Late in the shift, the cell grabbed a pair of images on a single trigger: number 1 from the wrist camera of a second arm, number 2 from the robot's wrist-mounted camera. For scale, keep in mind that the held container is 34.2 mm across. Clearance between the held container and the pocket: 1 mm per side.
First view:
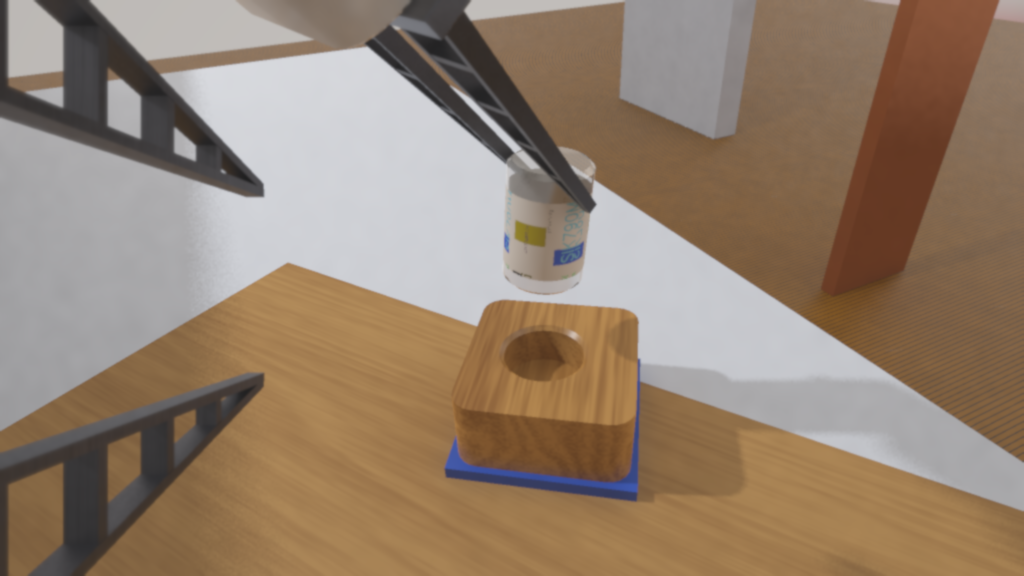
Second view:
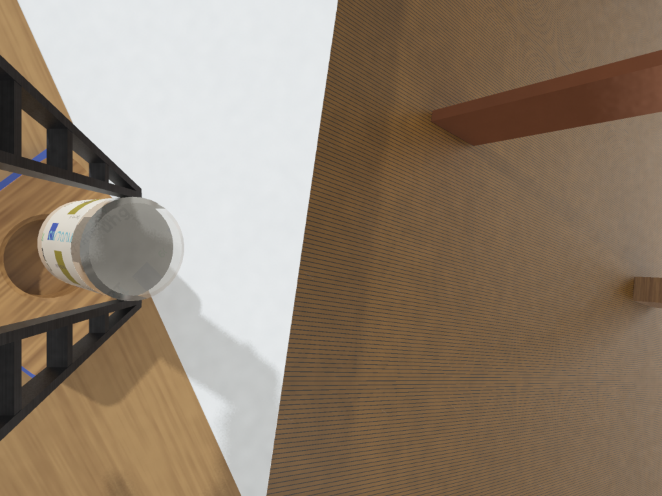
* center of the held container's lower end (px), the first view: (542, 275)
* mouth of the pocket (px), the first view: (543, 351)
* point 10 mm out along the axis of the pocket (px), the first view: (543, 333)
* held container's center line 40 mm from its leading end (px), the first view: (549, 189)
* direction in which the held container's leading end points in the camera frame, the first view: [-0.04, 0.84, 0.54]
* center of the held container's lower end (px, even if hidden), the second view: (84, 243)
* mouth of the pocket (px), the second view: (52, 258)
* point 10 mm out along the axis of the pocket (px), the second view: (57, 258)
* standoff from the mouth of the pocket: 35.2 mm
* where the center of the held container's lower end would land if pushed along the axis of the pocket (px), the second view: (64, 243)
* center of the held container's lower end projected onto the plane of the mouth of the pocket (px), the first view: (543, 340)

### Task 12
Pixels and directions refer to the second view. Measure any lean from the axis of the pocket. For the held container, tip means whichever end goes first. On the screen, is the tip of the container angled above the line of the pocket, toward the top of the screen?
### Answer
Yes

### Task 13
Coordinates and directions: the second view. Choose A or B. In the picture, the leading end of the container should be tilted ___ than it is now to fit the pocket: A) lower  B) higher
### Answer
A

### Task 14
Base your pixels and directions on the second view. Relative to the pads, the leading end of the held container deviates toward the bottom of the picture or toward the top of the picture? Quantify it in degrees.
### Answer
up, 3°

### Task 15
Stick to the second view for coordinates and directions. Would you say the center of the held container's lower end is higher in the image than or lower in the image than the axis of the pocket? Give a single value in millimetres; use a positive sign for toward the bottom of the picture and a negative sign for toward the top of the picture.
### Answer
-6.6

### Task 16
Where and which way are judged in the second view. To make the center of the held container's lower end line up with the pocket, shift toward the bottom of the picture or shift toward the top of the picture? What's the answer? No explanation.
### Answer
down

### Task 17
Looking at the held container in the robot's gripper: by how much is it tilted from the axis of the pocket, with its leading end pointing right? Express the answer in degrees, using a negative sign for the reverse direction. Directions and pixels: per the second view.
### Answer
-4

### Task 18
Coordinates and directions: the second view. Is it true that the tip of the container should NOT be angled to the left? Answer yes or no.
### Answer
yes
